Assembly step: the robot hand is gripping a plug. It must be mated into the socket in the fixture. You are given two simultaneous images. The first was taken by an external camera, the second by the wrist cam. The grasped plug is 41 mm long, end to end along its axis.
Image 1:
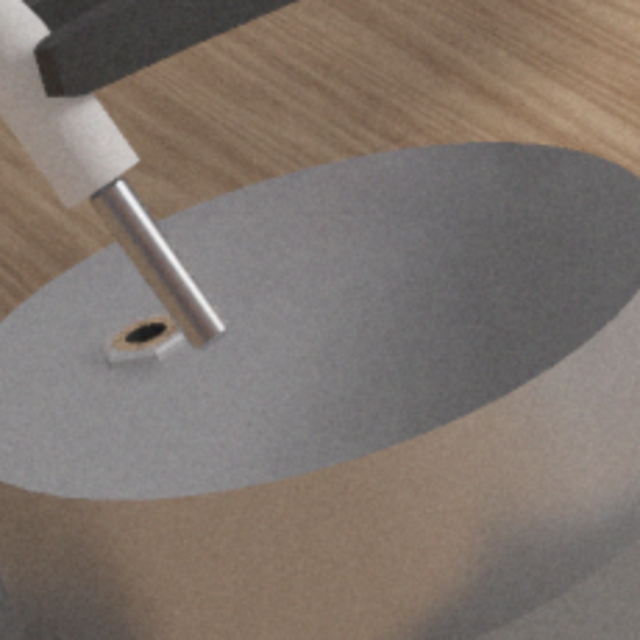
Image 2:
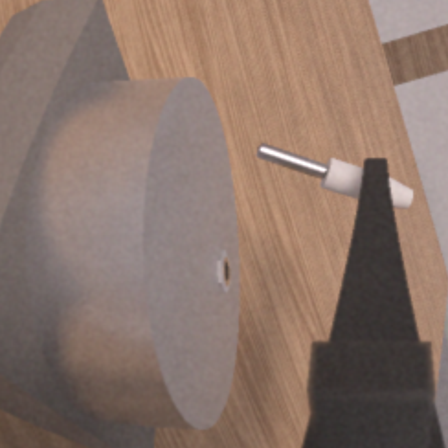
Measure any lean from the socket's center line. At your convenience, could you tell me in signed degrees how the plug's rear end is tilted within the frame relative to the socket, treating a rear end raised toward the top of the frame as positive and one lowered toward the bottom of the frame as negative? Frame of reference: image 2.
-20°

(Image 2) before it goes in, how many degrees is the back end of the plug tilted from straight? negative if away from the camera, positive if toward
-15°
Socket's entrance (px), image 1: (146, 333)
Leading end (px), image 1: (214, 341)
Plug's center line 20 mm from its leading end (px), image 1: (91, 167)
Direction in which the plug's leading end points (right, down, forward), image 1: [0.57, 0.82, 0.06]
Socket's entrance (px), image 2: (226, 271)
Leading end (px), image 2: (257, 149)
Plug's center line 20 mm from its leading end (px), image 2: (333, 175)
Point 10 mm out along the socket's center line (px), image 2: (266, 270)
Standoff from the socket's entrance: 9.2 mm
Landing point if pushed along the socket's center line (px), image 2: (221, 150)
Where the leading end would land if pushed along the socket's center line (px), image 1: (241, 427)

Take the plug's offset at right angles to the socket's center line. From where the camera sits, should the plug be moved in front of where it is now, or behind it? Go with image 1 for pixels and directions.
behind

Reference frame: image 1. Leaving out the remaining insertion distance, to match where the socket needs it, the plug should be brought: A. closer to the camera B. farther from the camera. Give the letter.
B
